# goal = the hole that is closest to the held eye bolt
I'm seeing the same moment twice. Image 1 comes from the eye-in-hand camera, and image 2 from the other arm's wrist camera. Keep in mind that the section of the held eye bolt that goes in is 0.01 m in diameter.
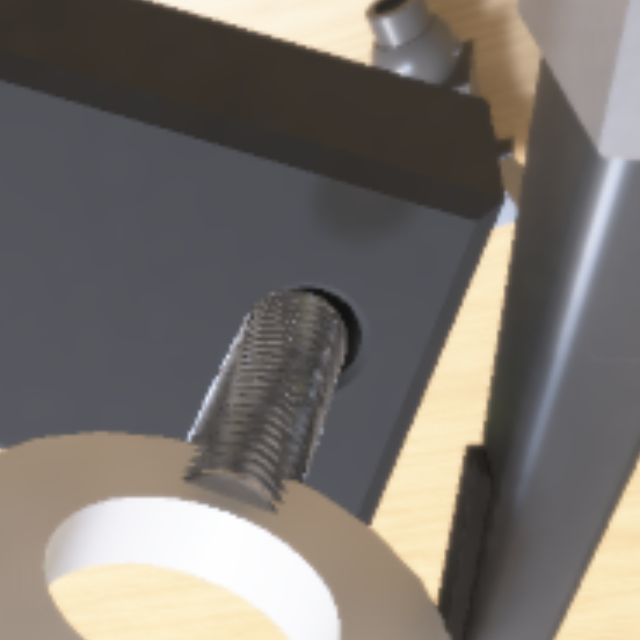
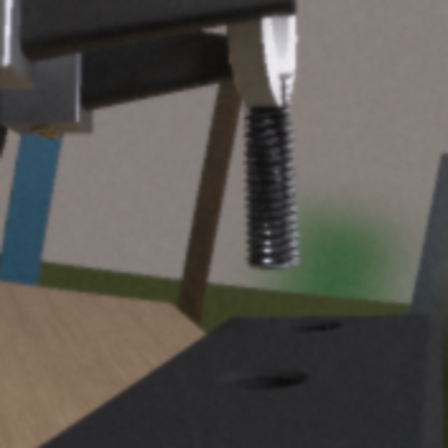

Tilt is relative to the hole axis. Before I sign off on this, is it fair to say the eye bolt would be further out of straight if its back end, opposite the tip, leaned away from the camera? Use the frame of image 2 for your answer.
No
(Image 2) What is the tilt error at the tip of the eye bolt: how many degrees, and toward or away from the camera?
6.1° away from the camera
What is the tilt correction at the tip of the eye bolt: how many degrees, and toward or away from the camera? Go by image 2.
6.1° toward the camera
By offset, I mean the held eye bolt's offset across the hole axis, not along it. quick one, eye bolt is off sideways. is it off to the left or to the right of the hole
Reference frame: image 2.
to the left
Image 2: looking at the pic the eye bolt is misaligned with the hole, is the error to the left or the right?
to the left
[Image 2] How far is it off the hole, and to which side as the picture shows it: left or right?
6.0 mm to the left
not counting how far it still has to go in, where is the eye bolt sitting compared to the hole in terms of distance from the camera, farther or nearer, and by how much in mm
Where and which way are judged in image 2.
nearer, 1.3 mm
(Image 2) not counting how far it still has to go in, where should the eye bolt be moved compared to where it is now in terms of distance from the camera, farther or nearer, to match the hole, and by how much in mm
farther, 1.3 mm
